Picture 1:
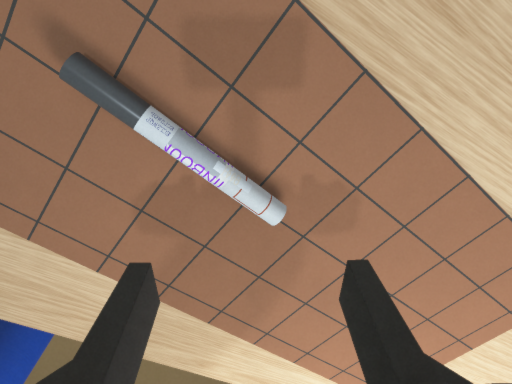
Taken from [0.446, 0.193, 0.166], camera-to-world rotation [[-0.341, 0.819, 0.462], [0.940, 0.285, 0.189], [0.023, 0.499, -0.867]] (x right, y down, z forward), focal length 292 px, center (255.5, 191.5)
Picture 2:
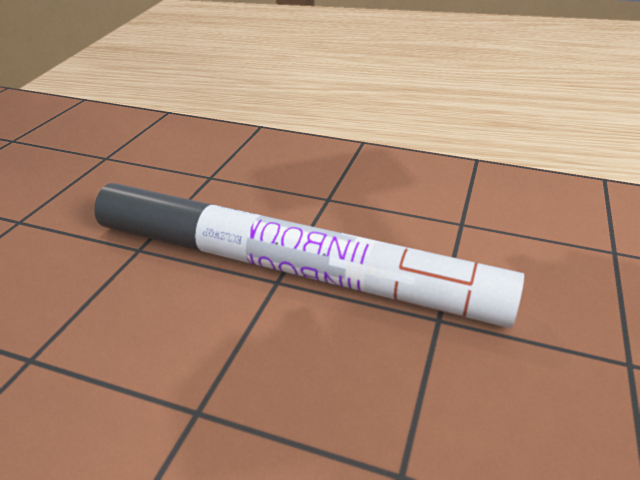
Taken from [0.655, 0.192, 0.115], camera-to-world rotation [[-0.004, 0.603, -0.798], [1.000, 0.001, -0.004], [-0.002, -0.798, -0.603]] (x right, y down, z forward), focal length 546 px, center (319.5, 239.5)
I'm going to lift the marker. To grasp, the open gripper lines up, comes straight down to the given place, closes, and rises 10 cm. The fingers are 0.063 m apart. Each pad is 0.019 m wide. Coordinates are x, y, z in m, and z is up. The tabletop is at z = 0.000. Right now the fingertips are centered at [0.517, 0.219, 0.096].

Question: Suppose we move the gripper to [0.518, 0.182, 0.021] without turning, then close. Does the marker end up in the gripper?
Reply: No

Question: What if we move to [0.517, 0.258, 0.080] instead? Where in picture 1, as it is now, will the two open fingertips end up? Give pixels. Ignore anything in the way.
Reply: [262, 274] and [414, 272]

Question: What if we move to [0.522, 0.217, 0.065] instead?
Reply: [168, 234] and [313, 233]

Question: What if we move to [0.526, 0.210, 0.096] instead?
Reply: [126, 295] and [309, 292]

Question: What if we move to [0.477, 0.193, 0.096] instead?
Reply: [83, 153] and [329, 152]

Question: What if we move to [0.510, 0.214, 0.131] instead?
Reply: [98, 378] and [385, 372]

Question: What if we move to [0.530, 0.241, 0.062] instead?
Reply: [219, 257] and [351, 255]

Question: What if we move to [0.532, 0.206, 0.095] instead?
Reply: [111, 300] and [289, 298]
